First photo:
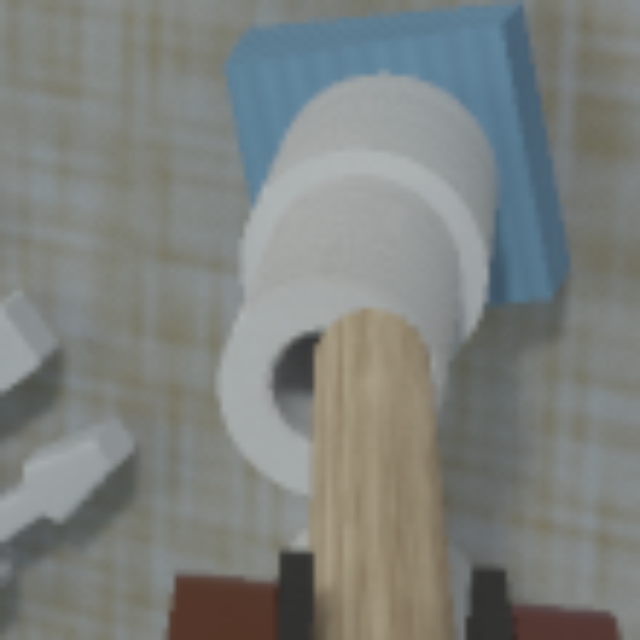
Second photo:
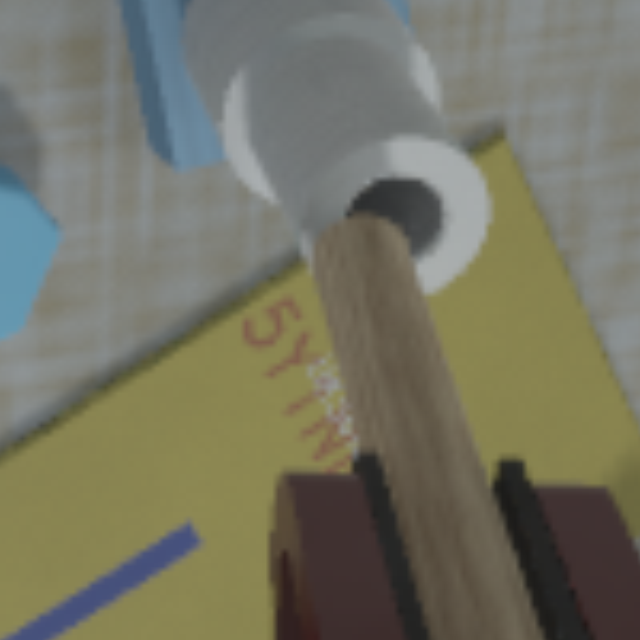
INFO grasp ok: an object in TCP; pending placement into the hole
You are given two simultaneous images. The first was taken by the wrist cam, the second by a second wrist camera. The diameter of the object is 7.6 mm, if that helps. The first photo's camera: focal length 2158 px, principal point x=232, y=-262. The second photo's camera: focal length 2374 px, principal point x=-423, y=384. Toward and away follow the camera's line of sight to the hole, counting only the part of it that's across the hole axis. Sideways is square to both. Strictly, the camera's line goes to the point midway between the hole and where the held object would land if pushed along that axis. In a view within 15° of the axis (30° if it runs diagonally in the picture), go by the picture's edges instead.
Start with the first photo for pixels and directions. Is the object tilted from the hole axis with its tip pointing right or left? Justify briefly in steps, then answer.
Tip at x=371, y=364
30 mm back along its center line: x=379, y=608
If it were straight, that would be at x=316, y=600
The difference has a component of 63.4 px right
At about 19.57 px/mm, that's 63.4 / 19.57 = 3.2 mm
Its back end leans asin(3.2 / 30) = 6° that way, so its tip points left
Answer: left

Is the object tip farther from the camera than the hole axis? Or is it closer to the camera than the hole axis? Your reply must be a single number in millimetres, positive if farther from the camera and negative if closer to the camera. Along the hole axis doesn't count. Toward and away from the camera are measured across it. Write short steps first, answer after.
The first photo: tip at x=371, y=364, hole at x=329, y=392
The second photo: tip at x=359, y=257, hole at x=395, y=222
Let g be the gap along the axis, d the offset away from the first photo's camera, and s the offset to the right in the first photo
s ≈ 2.2 mm
In the first photo it looks -2.5 mm out along the axis: 0.42 g + 0.91 d - 0.02 s = -2.5
In the second photo it looks 1.0 mm out along the axis: 0.5 g - 0.64 d - 0.58 s = 1.0
Solving: g = 0.7 mm, d = -3.0 mm
Answer: -3.0
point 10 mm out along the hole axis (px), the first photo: x=310, y=460
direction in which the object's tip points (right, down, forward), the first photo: [0.05, -0.13, 0.99]
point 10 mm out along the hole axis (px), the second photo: x=428, y=278
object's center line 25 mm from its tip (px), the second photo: x=405, y=410
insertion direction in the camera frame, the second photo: [0.04, -0.49, 0.87]
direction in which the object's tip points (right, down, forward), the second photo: [0.15, -0.49, 0.86]
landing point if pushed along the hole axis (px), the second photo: x=357, y=252
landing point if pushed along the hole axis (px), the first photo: x=373, y=359
